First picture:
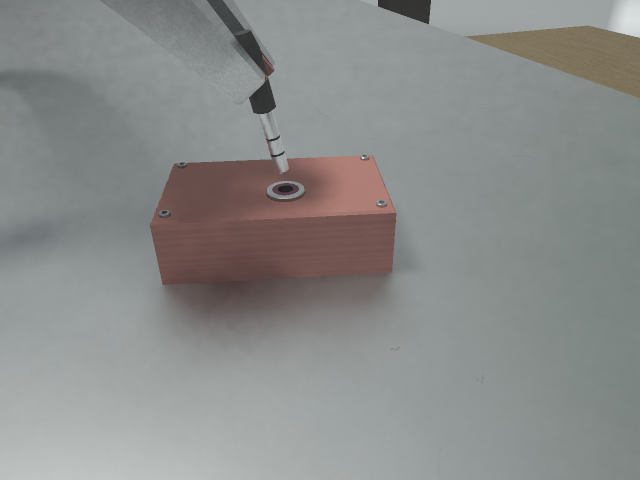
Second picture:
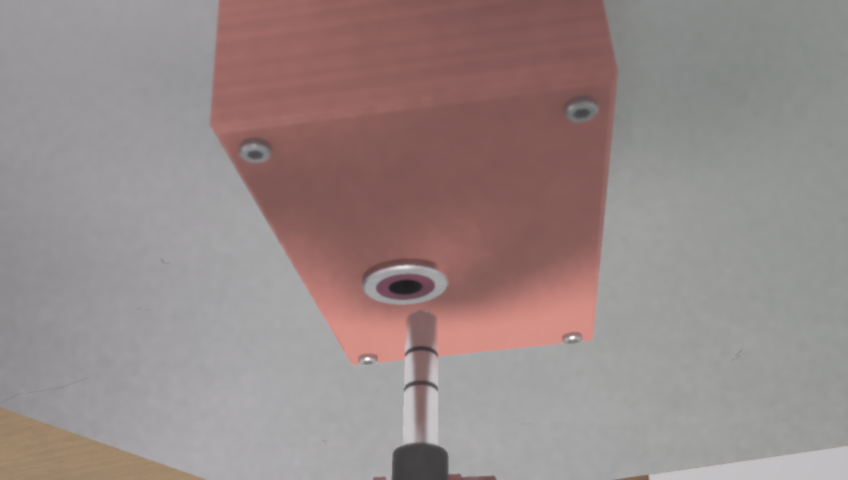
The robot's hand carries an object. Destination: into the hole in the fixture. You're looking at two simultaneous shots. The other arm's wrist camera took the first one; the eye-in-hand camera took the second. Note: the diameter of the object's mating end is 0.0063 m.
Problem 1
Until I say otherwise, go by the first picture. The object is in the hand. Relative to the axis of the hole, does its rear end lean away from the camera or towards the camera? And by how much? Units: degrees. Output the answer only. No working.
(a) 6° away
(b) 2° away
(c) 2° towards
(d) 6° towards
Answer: c
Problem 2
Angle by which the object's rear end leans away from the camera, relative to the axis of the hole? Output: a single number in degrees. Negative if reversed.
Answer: -2
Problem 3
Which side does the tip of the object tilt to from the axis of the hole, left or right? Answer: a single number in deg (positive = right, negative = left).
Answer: +12
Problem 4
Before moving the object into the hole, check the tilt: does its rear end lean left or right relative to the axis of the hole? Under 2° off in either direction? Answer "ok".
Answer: Left
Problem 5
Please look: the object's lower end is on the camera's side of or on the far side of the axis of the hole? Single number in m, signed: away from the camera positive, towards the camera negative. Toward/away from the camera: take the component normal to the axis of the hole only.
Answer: +0.0031
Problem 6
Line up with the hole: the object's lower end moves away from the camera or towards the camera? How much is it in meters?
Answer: Towards, 0.0031 m
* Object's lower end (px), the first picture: (282, 171)
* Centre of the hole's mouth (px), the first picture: (285, 189)
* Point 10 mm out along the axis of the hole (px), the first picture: (284, 168)
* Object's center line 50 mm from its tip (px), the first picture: (250, 61)
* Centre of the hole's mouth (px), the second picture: (405, 287)
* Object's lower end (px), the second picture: (421, 316)
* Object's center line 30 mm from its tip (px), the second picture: (420, 455)
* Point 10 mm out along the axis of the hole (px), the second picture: (407, 332)
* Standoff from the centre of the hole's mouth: 0.0074 m
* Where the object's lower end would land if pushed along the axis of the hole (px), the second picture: (419, 283)
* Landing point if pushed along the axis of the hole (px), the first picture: (283, 186)
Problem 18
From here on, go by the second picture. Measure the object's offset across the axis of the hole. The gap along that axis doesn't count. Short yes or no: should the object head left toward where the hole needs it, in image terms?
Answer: Yes
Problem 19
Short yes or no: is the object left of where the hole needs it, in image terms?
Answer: No
